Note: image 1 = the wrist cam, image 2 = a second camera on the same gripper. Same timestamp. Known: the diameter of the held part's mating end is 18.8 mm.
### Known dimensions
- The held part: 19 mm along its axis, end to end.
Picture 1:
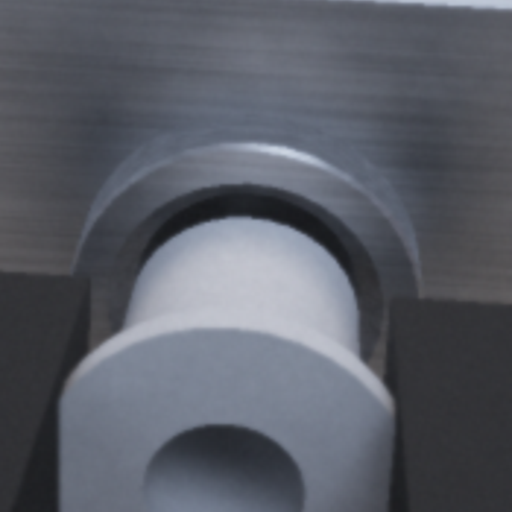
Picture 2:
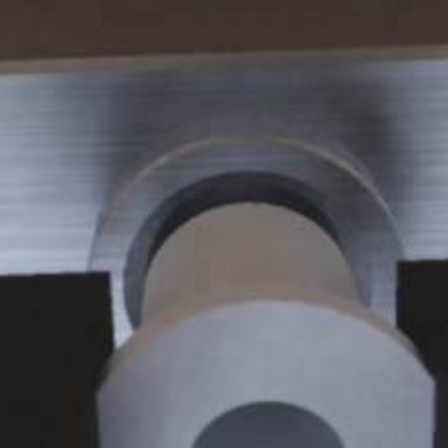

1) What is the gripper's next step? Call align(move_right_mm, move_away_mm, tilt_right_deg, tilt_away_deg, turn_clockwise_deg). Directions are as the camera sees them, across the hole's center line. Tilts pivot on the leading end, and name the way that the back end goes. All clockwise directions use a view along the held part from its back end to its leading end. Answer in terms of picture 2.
align(0.0, 0.0, 0, 0, 0)
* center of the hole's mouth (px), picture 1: (244, 308)
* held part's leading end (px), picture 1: (243, 320)
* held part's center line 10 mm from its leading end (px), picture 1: (234, 402)
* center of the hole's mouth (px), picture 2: (247, 287)
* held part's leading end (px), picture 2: (248, 299)
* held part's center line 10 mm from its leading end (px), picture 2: (257, 377)
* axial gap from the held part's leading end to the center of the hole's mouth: 1.8 mm
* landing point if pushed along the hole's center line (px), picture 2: (247, 287)
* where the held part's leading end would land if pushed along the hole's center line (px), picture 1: (245, 307)
